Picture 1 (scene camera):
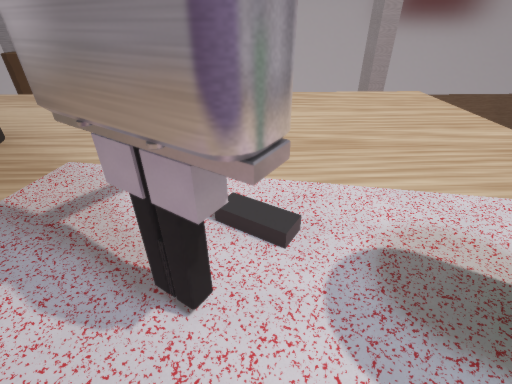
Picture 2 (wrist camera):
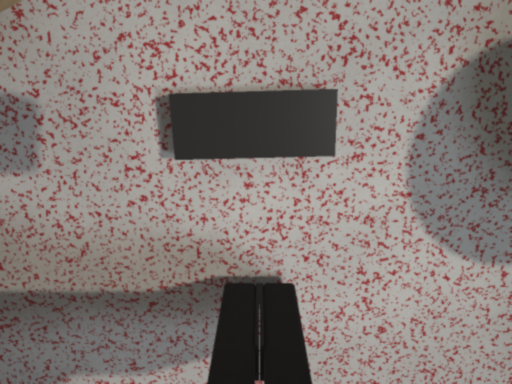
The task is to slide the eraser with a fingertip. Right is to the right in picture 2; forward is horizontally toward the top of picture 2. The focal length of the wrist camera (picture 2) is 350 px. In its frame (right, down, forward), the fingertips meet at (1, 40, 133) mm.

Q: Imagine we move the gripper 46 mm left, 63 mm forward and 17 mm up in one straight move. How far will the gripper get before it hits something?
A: All the way

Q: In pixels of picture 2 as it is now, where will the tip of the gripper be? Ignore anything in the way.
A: (97, 139)

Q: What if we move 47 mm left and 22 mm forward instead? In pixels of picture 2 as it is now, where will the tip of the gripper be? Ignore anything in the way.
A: (128, 243)
